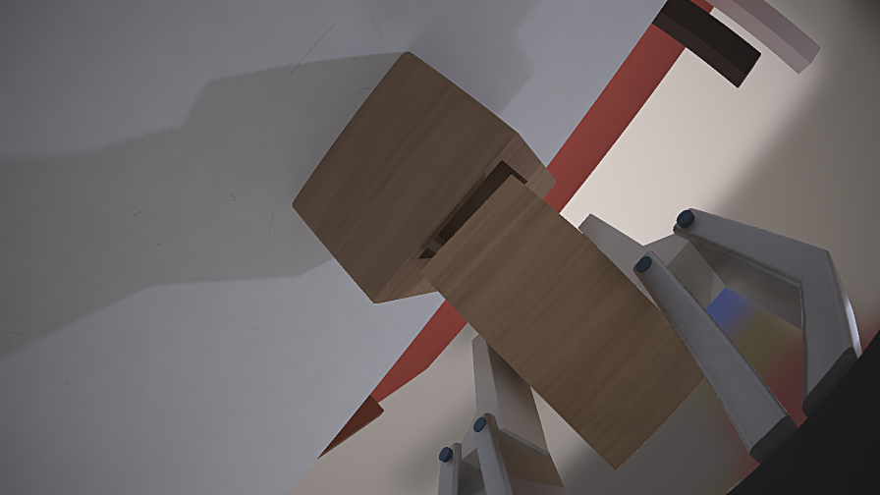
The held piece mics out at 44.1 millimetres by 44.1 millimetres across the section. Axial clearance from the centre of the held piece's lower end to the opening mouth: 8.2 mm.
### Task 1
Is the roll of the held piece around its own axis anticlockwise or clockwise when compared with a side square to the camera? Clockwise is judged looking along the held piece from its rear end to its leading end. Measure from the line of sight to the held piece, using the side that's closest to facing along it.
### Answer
clockwise
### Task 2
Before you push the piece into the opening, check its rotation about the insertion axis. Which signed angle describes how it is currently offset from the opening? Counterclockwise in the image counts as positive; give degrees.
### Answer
-12°
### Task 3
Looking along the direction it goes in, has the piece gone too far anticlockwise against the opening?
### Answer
No
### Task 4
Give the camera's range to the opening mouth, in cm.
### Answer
16.6 cm
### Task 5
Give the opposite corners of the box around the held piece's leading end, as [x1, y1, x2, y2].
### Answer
[418, 173, 527, 290]
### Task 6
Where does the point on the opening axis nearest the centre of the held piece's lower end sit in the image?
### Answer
(493, 229)
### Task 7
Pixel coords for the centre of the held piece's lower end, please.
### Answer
(480, 239)
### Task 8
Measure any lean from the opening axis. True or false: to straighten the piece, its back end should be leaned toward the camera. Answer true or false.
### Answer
false
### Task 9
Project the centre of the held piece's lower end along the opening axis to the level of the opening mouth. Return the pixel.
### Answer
(465, 224)
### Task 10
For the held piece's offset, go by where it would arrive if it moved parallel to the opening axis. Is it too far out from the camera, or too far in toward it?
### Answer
Too far in toward the camera, 5 mm.
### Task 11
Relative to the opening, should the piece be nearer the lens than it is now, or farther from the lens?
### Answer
Farther
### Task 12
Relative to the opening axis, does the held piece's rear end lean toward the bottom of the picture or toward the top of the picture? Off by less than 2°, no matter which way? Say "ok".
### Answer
ok
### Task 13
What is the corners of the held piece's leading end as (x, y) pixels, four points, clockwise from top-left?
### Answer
(510, 173), (527, 215), (456, 290), (418, 271)
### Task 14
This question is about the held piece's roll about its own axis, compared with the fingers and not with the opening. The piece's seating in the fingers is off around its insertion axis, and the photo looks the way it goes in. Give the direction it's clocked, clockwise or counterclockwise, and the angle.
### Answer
clockwise, 12°
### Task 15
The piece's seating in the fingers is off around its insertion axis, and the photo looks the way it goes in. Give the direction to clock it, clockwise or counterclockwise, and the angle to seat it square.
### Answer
counterclockwise, 12°
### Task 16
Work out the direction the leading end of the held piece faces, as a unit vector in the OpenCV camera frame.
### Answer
[-0.66, -0.65, 0.39]
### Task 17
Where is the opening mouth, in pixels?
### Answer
(478, 215)
